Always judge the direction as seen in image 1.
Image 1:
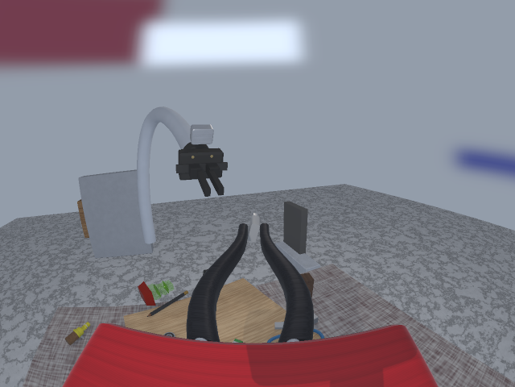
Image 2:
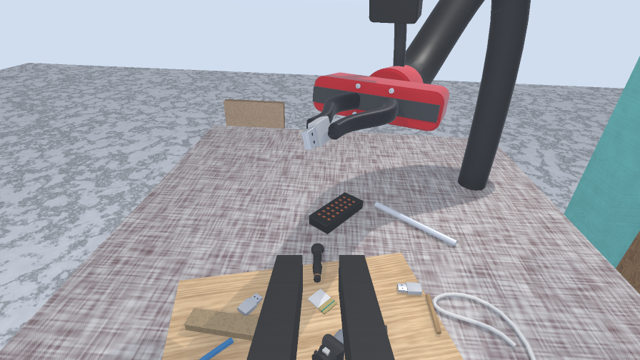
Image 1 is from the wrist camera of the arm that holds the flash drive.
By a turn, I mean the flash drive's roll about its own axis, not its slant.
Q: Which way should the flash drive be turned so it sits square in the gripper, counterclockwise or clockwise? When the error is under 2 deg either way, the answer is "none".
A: counterclockwise
